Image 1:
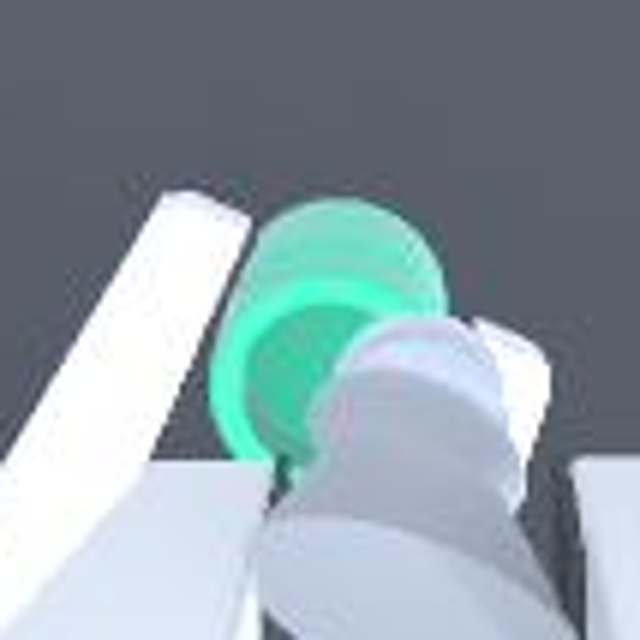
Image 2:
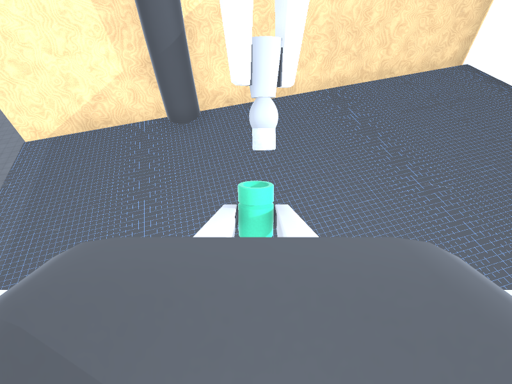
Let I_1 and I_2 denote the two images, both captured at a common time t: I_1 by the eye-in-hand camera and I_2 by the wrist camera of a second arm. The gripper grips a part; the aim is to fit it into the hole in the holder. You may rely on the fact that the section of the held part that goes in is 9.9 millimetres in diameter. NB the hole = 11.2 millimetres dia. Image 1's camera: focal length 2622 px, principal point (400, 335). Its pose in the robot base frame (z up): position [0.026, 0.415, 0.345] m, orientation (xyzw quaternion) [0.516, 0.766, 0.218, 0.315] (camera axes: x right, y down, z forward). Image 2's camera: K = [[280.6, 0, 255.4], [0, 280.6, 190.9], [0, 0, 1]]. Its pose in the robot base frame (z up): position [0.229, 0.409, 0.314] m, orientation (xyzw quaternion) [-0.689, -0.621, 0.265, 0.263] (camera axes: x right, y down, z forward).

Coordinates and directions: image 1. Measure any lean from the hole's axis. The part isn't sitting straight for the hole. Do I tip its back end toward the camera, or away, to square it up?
Away
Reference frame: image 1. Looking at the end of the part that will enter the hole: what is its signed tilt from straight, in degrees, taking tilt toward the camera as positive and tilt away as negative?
-3°
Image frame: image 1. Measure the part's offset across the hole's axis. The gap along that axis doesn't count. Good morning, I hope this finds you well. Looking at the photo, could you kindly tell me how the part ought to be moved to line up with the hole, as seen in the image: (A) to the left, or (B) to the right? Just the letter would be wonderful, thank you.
A
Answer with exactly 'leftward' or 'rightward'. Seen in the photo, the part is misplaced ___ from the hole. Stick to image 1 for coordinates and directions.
rightward
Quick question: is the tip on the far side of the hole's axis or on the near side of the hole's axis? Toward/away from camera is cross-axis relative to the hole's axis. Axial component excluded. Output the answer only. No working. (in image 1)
Near side
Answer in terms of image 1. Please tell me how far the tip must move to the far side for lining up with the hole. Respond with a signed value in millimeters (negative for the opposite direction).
4.1
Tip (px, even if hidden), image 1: (417, 392)
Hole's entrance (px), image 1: (328, 389)
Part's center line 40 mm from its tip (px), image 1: (419, 598)
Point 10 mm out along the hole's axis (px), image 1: (323, 435)
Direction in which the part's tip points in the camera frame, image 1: [0.00, -0.20, 0.98]
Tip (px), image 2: (264, 149)
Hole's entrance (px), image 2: (255, 184)
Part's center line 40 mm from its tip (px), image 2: (262, 47)
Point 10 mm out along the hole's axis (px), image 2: (255, 160)
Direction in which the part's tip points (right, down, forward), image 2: [0.02, 0.98, 0.20]
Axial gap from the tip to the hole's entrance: 13.9 mm
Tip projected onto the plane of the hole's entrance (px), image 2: (263, 181)
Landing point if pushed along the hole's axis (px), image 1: (417, 331)
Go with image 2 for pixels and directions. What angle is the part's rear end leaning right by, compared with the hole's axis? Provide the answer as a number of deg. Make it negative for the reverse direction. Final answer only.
-1
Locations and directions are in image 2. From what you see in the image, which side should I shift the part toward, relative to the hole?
The left
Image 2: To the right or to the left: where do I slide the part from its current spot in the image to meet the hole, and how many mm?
To the left, 3.4 mm
